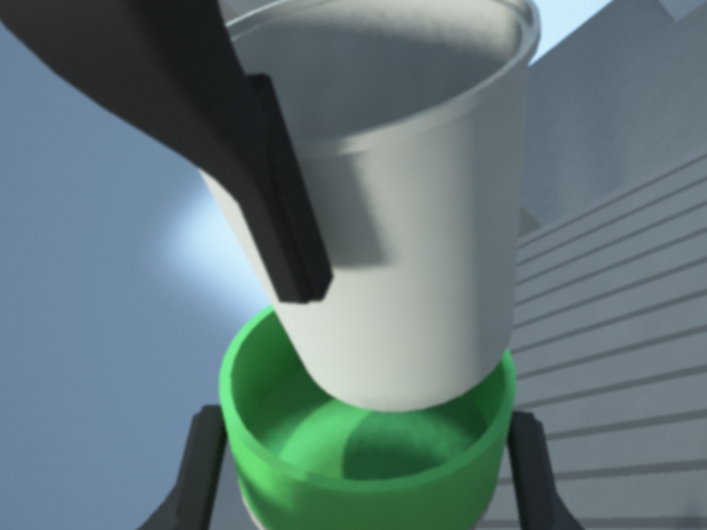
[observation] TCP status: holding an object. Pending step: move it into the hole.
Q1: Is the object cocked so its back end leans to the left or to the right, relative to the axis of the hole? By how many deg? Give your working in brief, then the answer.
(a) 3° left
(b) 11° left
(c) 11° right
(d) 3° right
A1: Leading end at (403, 321)
50 mm back along its center line: (357, 115)
If it were straight, that would be at (413, 96)
The difference has a component of 55.5 px to the left
At about 6.0 px/mm, that's 55.5 / 6.0 = 9.2 mm
Its back end leans asin(9.2 / 50) = 11° that way, so its leading end points to the right
Answer: b
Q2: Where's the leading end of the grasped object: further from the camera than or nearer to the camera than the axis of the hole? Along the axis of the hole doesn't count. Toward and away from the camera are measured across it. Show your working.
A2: Leading end at (403, 321), hole at (368, 364)
Gap along the axis ≈ 6.4 mm
Pushed straight in, it lands at (403, 343)
Its miss has a component of 21.5 px further from the camera
Scale that way ≈ 3.11 px/mm
Offset = 21.5 / 3.11 = 6.9 mm
Answer: Further
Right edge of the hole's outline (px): (503, 367)
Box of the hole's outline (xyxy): [230, 283, 504, 480]
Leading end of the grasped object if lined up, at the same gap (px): (367, 342)
